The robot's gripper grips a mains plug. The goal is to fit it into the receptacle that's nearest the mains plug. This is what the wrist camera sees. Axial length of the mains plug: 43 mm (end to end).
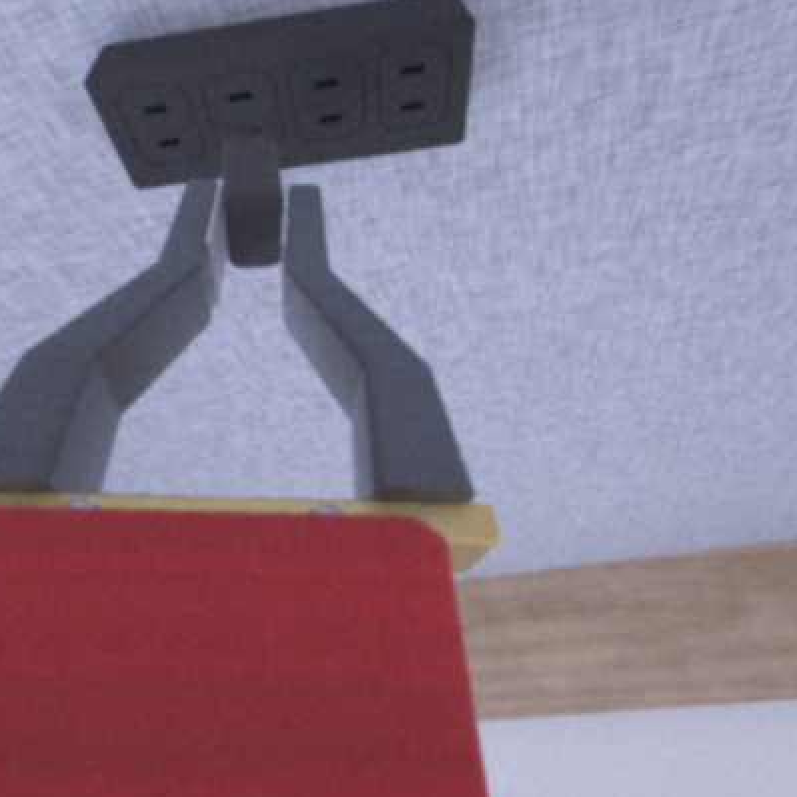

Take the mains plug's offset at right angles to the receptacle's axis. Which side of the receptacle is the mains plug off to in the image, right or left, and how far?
Right, 2 mm

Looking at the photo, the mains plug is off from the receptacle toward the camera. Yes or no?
No

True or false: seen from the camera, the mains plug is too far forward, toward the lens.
False

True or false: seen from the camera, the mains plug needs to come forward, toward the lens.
True

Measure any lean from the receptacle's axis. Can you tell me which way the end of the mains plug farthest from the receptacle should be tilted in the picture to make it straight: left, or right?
Left

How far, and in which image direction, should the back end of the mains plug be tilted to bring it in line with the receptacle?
5° to the left

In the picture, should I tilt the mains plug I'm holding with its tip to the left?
No

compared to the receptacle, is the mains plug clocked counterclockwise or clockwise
clockwise

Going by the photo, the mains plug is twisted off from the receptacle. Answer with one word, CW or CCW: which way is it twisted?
CW
